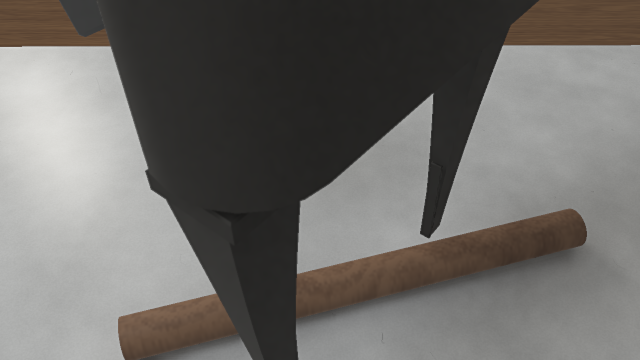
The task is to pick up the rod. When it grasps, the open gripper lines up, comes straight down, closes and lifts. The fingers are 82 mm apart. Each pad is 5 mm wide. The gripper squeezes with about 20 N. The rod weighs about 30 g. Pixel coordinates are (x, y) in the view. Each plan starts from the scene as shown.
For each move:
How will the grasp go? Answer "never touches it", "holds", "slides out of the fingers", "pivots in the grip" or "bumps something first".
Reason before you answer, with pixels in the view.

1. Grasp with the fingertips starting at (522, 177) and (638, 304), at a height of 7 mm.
Way in: clear.
The fingers overlap it by 11 mm from their tips.
Width at the pads: 17 mm
Once gripped, the pads press on it head-on.
Weight: about 30 g
Center of mass: (366, 278), 101 mm horizontally from the middle of where it's gripped
The pads can hold that.
Answer: holds

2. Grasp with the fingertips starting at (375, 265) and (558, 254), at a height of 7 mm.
Way in: a finger hits the rod at (376, 256).
Answer: bumps something first
